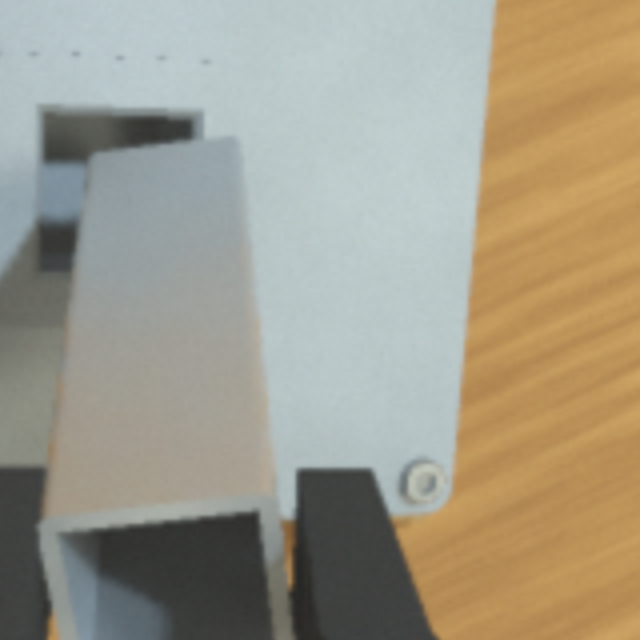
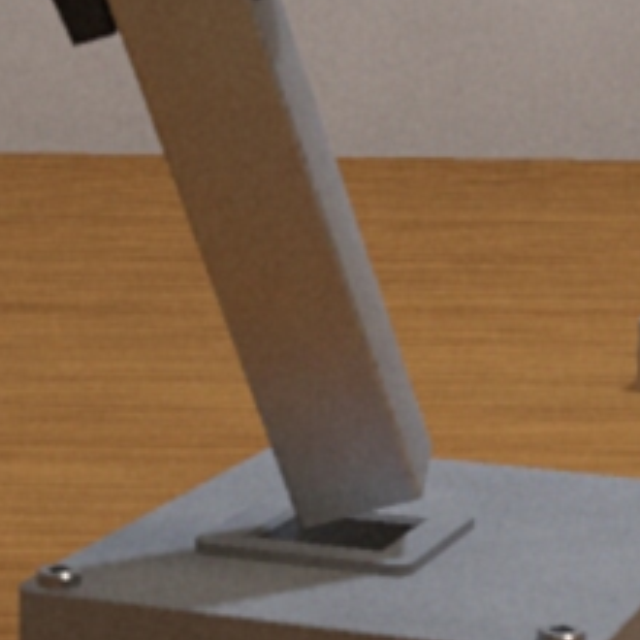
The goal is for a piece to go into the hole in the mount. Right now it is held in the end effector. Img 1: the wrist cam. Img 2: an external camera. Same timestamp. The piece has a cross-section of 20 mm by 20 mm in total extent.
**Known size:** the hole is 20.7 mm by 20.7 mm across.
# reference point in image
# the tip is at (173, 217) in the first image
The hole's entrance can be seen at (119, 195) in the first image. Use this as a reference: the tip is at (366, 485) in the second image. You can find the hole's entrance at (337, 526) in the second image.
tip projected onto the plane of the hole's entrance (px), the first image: (158, 212)
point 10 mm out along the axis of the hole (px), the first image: (137, 201)
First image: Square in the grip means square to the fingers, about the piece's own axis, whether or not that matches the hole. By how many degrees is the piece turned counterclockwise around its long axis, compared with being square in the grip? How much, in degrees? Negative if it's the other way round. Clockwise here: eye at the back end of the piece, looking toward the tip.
8
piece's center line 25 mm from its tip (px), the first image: (172, 295)
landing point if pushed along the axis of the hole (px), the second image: (365, 533)
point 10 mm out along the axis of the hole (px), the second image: (338, 465)
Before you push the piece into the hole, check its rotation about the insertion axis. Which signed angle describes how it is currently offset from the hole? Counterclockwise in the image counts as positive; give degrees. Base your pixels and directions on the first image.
+12°
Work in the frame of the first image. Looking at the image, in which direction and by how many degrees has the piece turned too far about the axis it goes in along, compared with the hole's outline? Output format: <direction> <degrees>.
counterclockwise 12
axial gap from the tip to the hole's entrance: 8 mm
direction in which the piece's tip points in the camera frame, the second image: [0.31, 0.85, 0.42]
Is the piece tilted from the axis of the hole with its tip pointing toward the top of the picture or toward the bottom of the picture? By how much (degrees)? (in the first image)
20 degrees up
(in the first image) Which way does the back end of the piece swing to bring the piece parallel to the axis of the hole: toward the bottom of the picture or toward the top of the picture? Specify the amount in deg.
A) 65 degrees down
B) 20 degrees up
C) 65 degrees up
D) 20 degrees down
B
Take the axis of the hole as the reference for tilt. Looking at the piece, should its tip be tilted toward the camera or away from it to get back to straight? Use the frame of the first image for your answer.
toward
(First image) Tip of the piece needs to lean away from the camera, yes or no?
No
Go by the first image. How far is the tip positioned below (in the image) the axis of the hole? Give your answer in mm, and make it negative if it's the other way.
0
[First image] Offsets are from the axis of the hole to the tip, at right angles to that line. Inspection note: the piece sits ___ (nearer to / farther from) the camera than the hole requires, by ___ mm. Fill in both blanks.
Farther from, 6 mm
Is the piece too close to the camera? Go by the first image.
No.
